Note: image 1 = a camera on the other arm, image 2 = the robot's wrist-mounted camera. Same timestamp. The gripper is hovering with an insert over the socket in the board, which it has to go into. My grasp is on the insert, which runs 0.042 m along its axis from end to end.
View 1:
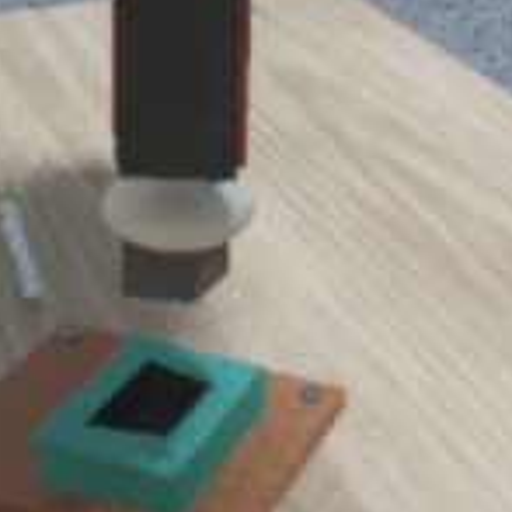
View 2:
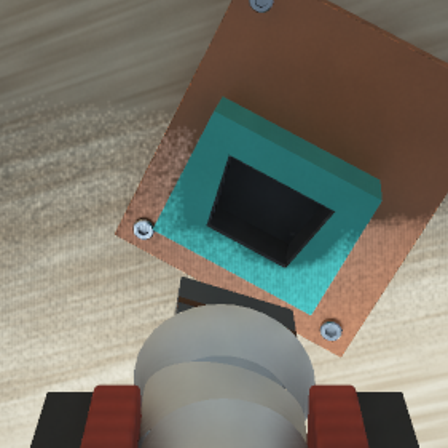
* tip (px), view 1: (179, 283)
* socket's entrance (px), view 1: (152, 400)
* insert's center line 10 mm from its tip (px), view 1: (180, 230)
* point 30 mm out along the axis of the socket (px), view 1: (138, 264)
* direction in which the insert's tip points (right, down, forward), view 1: [-0.04, 0.91, 0.40]
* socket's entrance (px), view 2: (263, 215)
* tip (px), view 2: (224, 321)
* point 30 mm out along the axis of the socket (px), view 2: (243, 292)
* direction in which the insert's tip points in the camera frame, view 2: [0.00, -0.31, 0.95]
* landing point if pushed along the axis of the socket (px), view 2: (246, 246)
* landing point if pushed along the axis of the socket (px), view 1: (189, 409)
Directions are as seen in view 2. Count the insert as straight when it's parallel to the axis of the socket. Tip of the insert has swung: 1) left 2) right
1
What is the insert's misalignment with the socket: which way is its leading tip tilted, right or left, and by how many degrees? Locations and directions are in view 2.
Left, 10 degrees
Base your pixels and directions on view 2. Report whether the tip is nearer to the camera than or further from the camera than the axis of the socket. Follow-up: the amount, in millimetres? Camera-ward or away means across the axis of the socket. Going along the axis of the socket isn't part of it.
8 mm further
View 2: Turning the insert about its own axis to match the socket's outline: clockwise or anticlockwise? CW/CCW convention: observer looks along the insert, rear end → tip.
clockwise
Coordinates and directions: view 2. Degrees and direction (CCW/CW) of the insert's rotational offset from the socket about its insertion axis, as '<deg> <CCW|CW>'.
7 CCW
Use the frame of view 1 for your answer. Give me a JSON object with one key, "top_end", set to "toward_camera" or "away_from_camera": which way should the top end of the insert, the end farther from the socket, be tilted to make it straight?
{"top_end": "toward_camera"}
